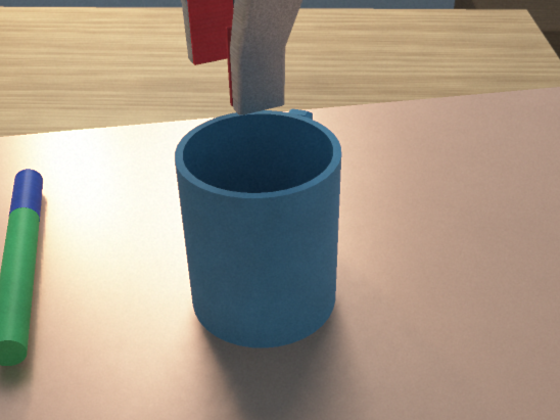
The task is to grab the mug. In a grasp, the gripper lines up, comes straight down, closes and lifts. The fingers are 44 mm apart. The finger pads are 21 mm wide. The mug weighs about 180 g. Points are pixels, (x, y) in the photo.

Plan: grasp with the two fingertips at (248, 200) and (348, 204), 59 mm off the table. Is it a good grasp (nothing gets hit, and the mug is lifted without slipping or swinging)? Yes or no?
Yes
